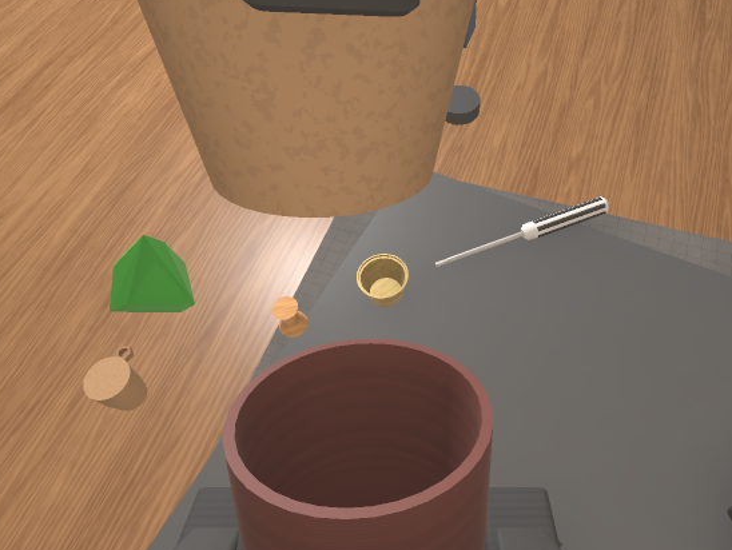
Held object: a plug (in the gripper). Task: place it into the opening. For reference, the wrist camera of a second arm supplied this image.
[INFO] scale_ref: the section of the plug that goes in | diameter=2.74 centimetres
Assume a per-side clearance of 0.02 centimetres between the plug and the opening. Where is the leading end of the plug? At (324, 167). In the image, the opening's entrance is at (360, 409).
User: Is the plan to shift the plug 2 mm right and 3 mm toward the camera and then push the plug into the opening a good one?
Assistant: Not yet. Swing the plug's back end 8 degrees away from the camera, pivoting on its leading end. Then make that move, and guide it straight in.
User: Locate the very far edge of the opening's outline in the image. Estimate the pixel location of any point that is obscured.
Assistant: (355, 344)
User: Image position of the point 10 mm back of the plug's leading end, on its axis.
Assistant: (317, 62)
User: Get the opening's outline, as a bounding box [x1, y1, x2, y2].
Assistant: [235, 343, 481, 506]
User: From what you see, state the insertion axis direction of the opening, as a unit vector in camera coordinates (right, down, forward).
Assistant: [0.00, 0.91, 0.41]
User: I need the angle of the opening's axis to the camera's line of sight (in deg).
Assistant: 51 degrees
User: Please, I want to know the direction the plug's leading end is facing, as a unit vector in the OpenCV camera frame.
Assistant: [-0.03, 0.85, 0.52]
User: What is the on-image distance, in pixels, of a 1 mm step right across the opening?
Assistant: 8.8
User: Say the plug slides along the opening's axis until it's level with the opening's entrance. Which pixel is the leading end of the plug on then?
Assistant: (341, 396)
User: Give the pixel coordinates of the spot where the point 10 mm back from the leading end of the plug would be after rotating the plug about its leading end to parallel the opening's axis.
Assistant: (317, 60)
